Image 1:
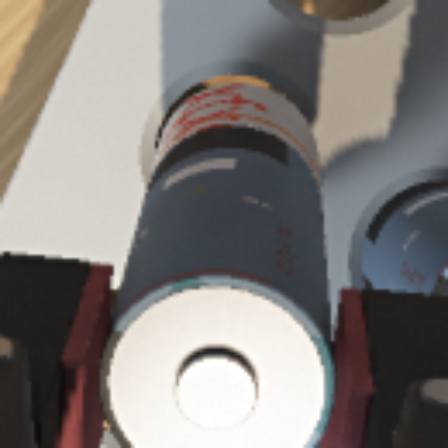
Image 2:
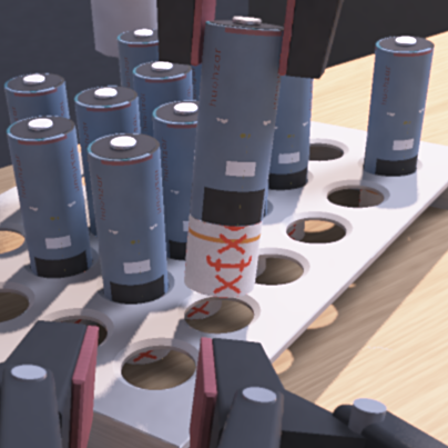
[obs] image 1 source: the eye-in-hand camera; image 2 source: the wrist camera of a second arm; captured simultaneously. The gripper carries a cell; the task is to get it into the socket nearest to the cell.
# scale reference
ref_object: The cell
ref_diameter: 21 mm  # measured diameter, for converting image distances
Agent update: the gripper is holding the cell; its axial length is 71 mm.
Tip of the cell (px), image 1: [238, 163]
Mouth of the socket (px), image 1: [234, 157]
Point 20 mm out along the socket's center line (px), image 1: [244, 172]
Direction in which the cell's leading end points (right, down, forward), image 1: [0.00, -0.45, 0.89]
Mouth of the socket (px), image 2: [219, 310]
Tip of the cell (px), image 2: [218, 285]
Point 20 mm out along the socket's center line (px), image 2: [218, 251]
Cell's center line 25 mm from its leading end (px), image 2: [227, 201]
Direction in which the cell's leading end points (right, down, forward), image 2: [-0.07, 0.86, 0.50]
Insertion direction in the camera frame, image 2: [0.05, 0.77, 0.64]
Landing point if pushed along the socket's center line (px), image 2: [219, 310]
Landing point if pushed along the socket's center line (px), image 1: [233, 156]
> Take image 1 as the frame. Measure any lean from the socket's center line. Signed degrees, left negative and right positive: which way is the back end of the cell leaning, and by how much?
-5°
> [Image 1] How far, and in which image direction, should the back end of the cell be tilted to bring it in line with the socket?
5° to the right
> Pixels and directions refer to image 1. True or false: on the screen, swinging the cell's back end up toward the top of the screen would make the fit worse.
False
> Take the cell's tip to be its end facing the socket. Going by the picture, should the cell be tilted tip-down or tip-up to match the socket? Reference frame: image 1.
tip-down
